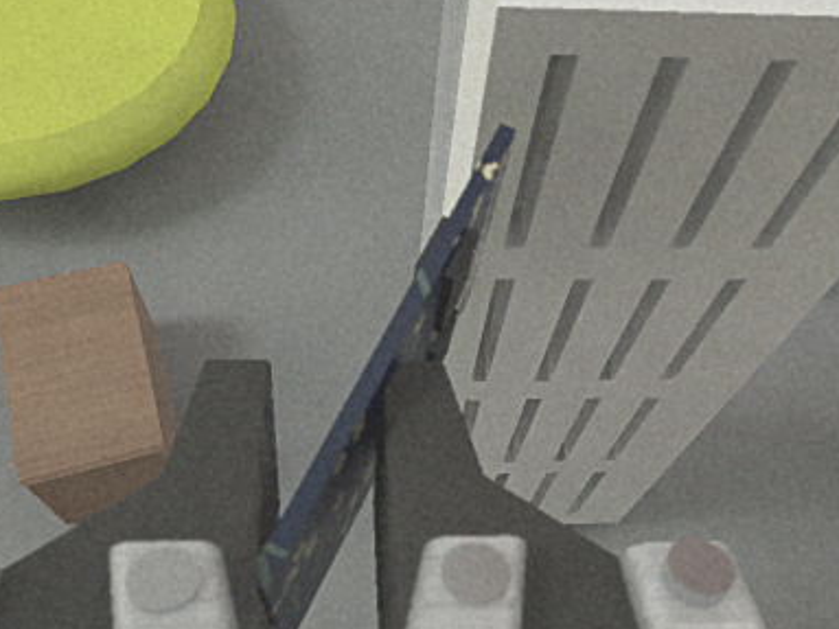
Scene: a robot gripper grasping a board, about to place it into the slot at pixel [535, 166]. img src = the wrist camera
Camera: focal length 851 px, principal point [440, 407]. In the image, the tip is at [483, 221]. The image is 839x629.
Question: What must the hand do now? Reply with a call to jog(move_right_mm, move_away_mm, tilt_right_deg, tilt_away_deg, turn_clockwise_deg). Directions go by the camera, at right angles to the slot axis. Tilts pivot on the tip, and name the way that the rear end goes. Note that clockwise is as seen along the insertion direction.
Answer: jog(6.1, 0.5, 27, 6, -2)
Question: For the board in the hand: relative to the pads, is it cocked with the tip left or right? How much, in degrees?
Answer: right, 27°
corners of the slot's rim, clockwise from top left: [549, 54], [578, 55], [524, 248], [502, 248]
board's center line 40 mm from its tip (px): [305, 556]
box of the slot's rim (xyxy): [502, 54, 578, 248]
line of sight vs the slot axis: 50°
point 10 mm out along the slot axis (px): [544, 242]
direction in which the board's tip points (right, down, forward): [0.41, -0.82, 0.40]
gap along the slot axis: 6.8 mm
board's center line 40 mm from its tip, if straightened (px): [516, 599]
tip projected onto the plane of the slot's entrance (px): [479, 170]
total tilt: 27°
